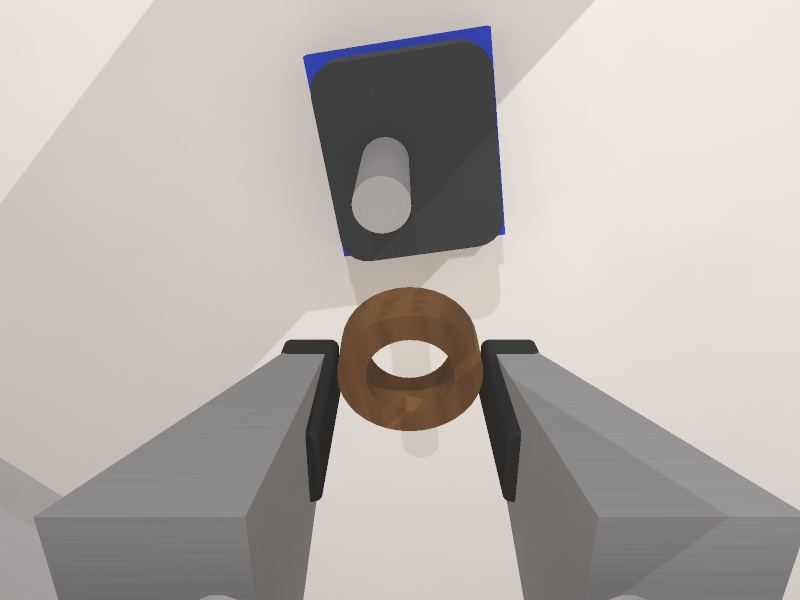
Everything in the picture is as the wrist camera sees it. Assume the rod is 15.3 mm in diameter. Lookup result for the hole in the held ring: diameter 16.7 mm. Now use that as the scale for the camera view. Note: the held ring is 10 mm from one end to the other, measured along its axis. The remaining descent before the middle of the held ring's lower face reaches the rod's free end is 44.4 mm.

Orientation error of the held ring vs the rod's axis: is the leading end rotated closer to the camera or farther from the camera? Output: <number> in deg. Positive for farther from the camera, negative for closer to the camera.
-3.5

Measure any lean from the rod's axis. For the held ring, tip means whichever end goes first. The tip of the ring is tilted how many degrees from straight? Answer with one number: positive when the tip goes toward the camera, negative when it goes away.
+3.5°

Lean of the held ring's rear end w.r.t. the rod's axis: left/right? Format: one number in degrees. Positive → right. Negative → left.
0.0

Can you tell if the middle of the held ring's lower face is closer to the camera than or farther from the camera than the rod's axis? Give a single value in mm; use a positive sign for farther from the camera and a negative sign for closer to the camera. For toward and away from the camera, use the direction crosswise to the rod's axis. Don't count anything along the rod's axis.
14

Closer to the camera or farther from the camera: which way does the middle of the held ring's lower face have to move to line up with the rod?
Closer

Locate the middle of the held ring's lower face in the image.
[409, 345]

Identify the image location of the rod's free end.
[381, 205]

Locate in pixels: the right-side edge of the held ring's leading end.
[476, 346]

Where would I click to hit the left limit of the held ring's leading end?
[341, 343]

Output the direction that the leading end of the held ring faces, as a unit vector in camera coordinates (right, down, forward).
[0.00, -0.51, 0.86]

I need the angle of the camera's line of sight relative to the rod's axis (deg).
18.5 degrees

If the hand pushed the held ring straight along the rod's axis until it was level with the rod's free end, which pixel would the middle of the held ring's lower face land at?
[407, 257]

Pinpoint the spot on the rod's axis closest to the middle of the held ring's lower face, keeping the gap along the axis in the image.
[374, 280]
